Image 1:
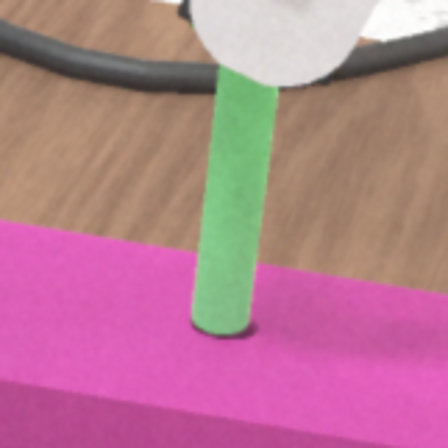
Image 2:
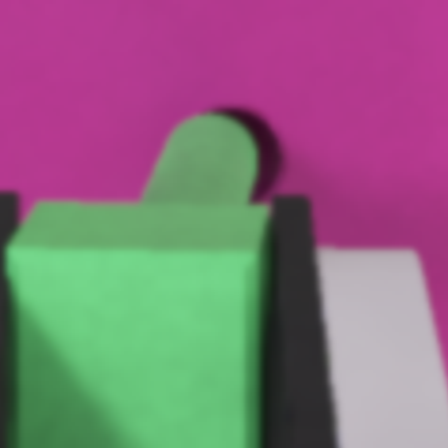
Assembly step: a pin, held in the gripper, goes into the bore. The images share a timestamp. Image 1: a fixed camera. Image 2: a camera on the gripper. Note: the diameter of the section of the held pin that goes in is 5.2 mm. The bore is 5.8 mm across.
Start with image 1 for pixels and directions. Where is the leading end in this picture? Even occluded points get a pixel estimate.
[219, 318]
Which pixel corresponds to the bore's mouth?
[223, 324]
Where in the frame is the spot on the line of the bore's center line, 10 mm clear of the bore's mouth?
[237, 223]
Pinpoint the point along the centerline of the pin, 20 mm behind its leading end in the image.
[242, 132]
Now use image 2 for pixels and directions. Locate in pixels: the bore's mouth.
[232, 160]
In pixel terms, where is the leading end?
[210, 159]
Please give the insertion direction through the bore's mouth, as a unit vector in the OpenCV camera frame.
[-0.13, 0.02, 0.99]
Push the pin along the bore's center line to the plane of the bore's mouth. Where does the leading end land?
[207, 155]
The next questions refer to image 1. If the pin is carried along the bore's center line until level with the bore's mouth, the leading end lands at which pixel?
[218, 330]
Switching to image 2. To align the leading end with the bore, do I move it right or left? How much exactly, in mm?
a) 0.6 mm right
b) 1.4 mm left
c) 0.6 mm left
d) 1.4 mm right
d
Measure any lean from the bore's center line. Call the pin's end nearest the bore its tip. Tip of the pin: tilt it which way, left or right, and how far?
12.1° to the left
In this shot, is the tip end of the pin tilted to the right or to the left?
It's tilted to the right.
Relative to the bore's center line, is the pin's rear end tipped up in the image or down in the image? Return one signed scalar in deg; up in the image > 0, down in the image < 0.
-0.6
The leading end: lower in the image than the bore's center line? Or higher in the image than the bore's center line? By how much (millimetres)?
Higher, 0.3 mm
